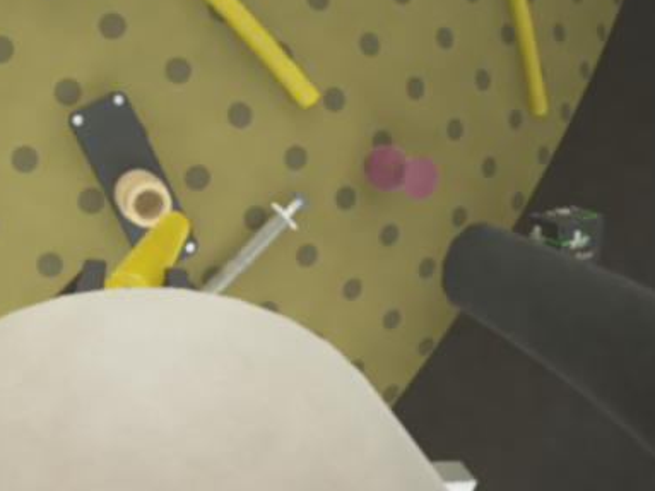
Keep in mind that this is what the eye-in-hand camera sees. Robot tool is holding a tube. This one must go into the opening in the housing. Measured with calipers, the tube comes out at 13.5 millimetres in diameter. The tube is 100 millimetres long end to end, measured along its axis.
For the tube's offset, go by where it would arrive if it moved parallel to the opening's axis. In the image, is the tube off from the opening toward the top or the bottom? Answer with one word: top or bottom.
top

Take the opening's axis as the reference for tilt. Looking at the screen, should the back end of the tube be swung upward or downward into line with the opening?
downward

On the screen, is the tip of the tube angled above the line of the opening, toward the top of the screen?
No

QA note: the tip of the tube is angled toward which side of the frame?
Right

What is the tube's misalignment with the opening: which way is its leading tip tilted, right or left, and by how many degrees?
Right, 19 degrees

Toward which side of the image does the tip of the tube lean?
Right
